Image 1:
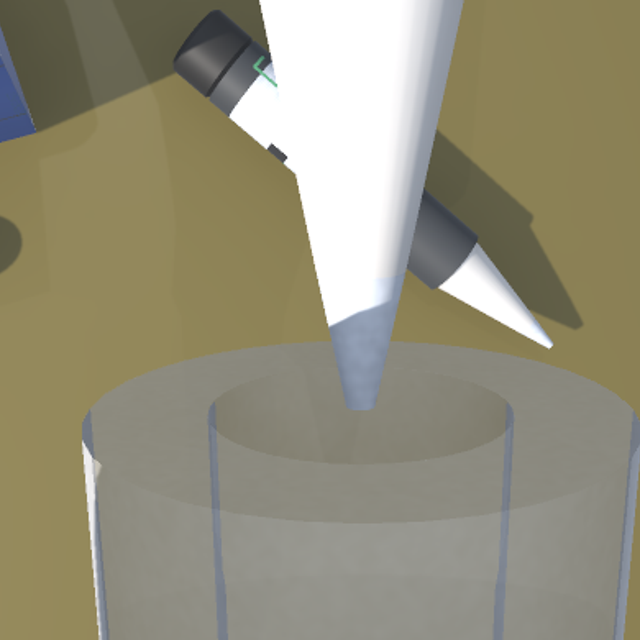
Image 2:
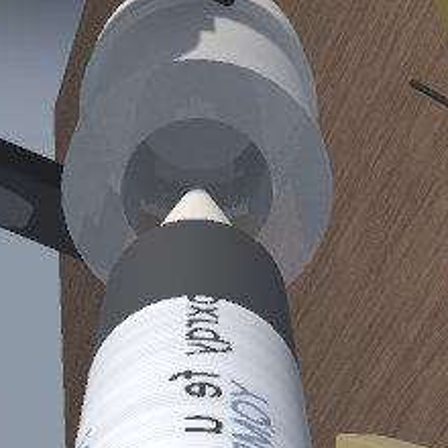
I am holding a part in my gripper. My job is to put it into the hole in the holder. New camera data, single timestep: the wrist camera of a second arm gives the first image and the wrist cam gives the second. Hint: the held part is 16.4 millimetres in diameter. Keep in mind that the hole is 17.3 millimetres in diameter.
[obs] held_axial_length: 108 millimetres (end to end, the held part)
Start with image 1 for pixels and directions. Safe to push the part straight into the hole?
Yes. It's lined up and straight, so slide it straight in.
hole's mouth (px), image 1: (360, 408)
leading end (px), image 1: (360, 406)
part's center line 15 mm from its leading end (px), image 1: (361, 134)
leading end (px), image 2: (197, 192)
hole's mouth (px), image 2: (197, 191)
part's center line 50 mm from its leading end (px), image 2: (194, 411)
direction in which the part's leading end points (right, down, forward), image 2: [0.00, -0.17, 0.98]
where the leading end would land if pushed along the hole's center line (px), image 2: (197, 191)
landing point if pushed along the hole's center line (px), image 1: (360, 408)
